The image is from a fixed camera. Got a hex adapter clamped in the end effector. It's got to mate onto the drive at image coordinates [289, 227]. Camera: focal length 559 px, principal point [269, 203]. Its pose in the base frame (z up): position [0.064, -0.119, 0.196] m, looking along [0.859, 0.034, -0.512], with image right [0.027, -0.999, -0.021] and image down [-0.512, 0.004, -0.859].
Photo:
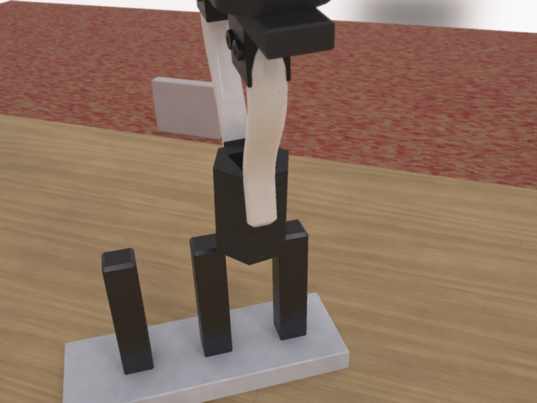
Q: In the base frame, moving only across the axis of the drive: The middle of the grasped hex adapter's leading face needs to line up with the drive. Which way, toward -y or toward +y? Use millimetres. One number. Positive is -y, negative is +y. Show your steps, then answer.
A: Move to the right ≈ 15.0 mm, along [0.04, -1.00, 0.00]
Move further from the camera ≈ 18.4 mm, along [1.00, 0.04, 0.00]
y: 15.0 × -1.0 + 18.4 × 0.04 = -14.3 mm
So: 14.3
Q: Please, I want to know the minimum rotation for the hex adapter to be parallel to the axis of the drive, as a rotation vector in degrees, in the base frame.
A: [-2, 2, 0]
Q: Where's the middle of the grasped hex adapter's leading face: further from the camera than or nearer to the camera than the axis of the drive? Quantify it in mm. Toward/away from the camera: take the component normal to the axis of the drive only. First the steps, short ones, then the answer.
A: Leading end at [252, 241], drive at [289, 227]
Gap along the axis ≈ 5.9 mm
Pushed straight on, it lands at [252, 254]
Its miss has a component of 26.1 px nearer to the camera
Scale that way ≈ 1.42 px/mm
Offset = 26.1 / 1.42 = 18.4 mm
So: Nearer, 18.4 mm
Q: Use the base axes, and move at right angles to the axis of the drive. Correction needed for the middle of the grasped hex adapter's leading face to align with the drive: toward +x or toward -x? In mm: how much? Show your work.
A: Move to the right ≈ 15.0 mm, along [0.04, -1.00, 0.00]
Move further from the camera ≈ 18.4 mm, along [1.00, 0.04, 0.00]
x: 15.0 × 0.04 + 18.4 × 1.0 = 19.0 mm
So: +x, 19.0 mm
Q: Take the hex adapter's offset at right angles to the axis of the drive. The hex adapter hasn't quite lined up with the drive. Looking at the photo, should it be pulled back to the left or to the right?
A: It should be pulled back to the right.
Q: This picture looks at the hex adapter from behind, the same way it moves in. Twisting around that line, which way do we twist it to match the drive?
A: Clockwise.
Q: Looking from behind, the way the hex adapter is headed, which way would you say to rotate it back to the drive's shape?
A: Clockwise.
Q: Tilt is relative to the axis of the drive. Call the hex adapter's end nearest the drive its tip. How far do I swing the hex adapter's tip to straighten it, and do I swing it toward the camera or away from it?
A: 2°, toward the camera
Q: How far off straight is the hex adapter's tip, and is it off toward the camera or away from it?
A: 2°, away from the camera
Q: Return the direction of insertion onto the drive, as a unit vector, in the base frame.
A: [0.00, 0.00, -1.00]
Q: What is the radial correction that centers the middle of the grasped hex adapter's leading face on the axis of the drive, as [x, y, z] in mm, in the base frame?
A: [18.9, -14.4, 0.0]
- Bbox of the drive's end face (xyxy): [273, 218, 305, 236]
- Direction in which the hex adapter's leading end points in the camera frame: [-0.01, 0.84, 0.54]
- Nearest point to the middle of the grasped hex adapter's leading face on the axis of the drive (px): [289, 215]
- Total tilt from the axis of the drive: 3°
